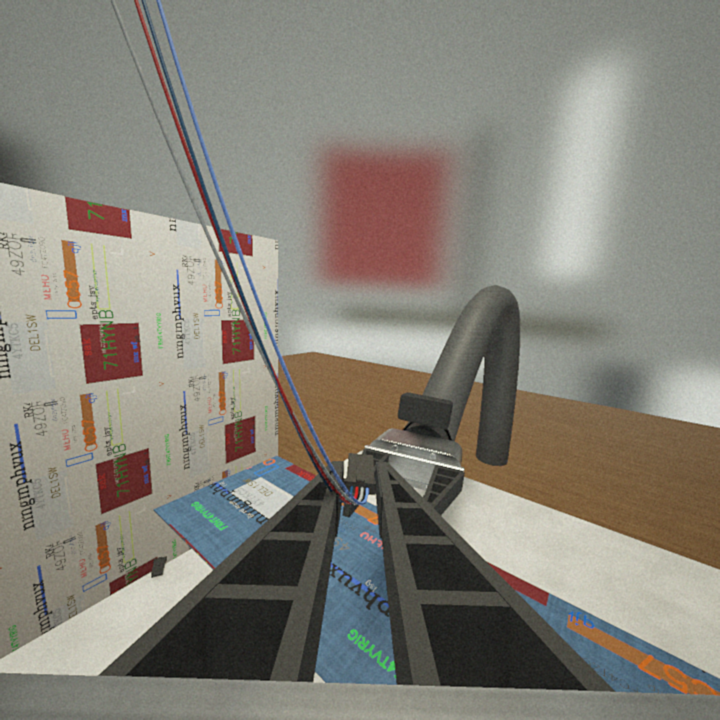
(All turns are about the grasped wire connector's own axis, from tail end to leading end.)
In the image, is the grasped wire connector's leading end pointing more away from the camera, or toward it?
Away
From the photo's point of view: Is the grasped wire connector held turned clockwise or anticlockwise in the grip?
Clockwise
